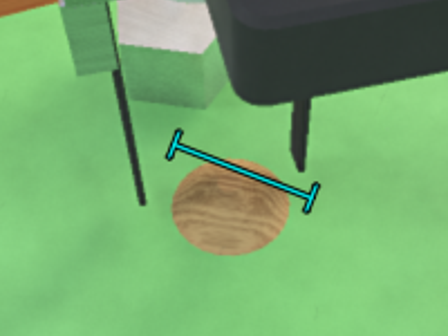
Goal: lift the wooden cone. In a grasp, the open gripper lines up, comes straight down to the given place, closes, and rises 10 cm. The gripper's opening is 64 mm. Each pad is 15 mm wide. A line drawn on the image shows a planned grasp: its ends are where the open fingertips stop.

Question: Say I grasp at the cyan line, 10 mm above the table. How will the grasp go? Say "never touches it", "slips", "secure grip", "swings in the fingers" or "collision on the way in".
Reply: slips
